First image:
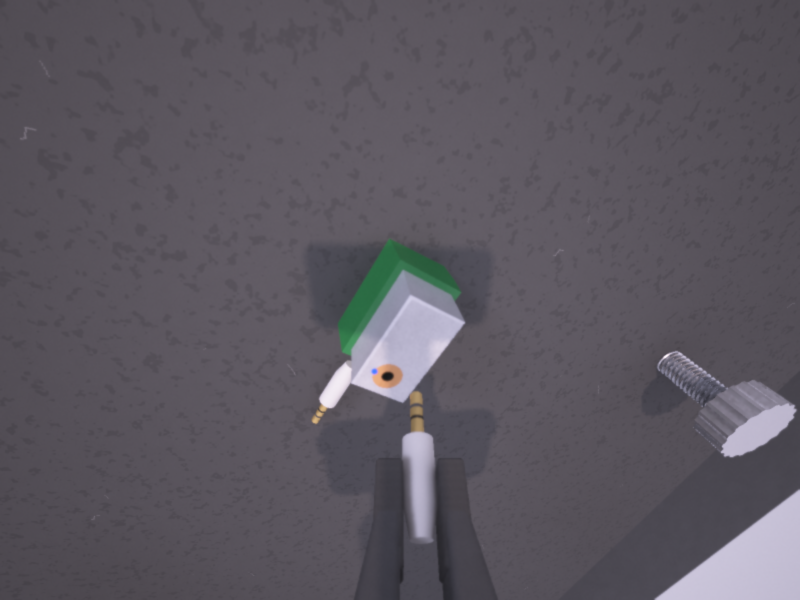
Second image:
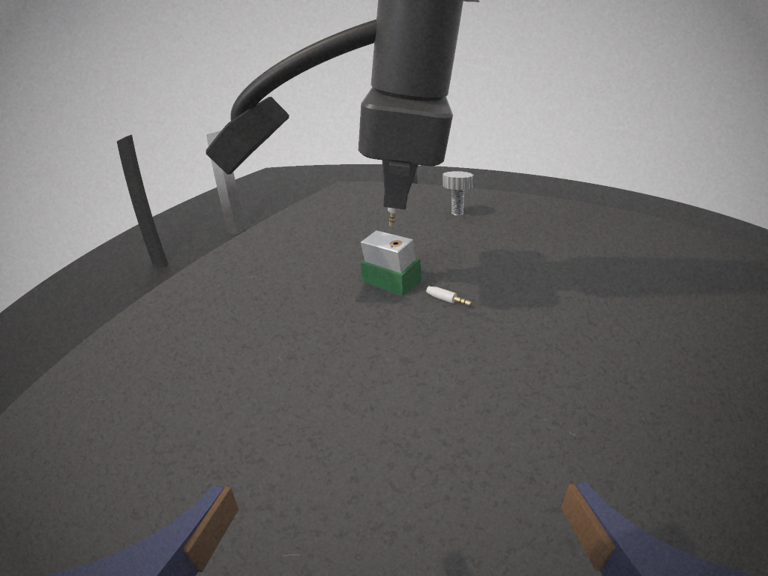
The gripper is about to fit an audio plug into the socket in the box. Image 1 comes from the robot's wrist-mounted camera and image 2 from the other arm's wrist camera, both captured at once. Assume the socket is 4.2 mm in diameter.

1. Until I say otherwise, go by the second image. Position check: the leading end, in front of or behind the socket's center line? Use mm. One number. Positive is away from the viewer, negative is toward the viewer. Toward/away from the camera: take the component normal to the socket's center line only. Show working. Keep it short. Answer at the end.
The second image: leading end at (391, 225), socket at (395, 243)
The first image: leading end at (416, 393), socket at (387, 376)
Let g be the gap along the axis, d the offset away from the second image's camera, and s the offset to the right in the second image
s ≈ -1.3 mm
In the second image it looks 14.0 mm out along the axis: 0.86 g + 0.51 d = 14.0
In the first image it looks 7.7 mm across the axis (right is positive): 1.0 d + 0.09 s = 7.7
Solving: g = 11.6 mm, d = 7.8 mm
So: 7.8
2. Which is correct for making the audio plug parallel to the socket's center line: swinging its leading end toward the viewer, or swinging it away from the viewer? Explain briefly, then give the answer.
Leading end at (391, 225)
10 mm back along its center line: (392, 214)
If it were straight, that would be at (389, 213)
The difference has a component of 0.8 px toward the viewer
At about 0.58 px/mm, that's 0.8 / 0.58 = 1.4 mm
Its back end leans asin(1.4 / 10) = 8° that way, so its leading end points away from the viewer
So: toward
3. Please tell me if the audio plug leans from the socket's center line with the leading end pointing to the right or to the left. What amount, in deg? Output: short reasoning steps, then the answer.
Leading end at (391, 225)
10 mm back along its center line: (392, 214)
If it were straight, that would be at (389, 213)
The difference has a component of 3.1 px to the right
At about 1.35 px/mm, that's 3.1 / 1.35 = 2.3 mm
Its back end leans asin(2.3 / 10) = 13° that way, so its leading end points to the left
So: left, 13°
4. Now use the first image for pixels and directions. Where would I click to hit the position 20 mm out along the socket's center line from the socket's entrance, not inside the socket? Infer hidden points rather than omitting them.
(393, 423)
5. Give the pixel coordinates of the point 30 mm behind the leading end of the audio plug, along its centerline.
(420, 505)
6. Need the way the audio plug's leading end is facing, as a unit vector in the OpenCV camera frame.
[0.00, -0.68, 0.73]
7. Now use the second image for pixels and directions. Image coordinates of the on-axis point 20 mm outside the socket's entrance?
(392, 220)
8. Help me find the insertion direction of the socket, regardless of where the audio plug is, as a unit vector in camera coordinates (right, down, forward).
[0.16, 0.78, 0.61]
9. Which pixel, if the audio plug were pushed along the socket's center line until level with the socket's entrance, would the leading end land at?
(393, 238)
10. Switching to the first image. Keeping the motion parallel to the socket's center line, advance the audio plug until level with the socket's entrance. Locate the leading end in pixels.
(410, 368)
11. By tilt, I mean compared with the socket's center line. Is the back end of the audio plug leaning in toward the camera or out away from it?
away
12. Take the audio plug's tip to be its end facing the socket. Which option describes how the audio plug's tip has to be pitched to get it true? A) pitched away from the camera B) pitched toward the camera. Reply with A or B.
A
